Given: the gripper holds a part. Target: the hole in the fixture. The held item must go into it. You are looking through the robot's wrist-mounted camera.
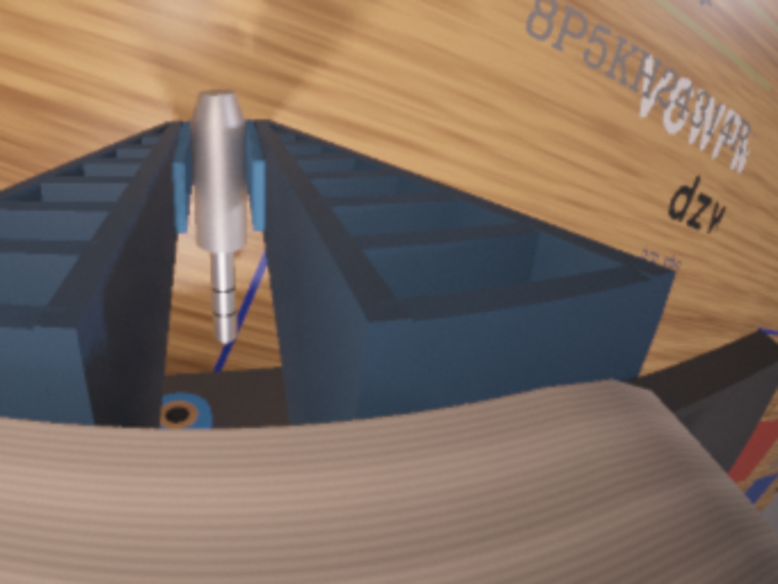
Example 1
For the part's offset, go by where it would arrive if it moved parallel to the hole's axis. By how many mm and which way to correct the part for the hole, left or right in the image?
16.3 mm left
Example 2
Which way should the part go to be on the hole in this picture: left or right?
left
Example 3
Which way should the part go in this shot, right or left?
It should go left.
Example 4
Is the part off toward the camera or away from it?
away
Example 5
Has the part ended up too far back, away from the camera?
Yes
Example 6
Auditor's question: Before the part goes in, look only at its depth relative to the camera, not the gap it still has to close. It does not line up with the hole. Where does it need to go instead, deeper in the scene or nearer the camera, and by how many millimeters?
Nearer the camera, 7.9 mm
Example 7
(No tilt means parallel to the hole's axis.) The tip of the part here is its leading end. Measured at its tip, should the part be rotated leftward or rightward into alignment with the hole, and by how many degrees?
Rightward, 3°
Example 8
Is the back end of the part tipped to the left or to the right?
right
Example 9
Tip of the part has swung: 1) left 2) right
1
